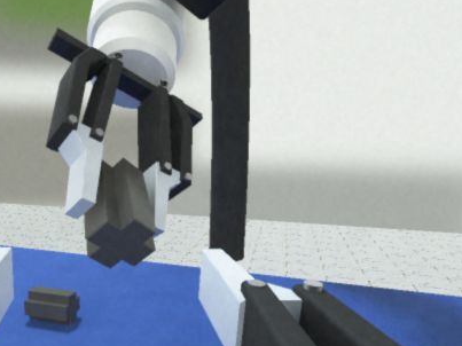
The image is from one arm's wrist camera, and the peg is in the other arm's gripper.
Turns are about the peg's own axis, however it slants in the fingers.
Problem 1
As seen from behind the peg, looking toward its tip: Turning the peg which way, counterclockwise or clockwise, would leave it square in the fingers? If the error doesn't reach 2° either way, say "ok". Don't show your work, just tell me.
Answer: clockwise

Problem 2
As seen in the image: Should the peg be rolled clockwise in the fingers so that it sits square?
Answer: no
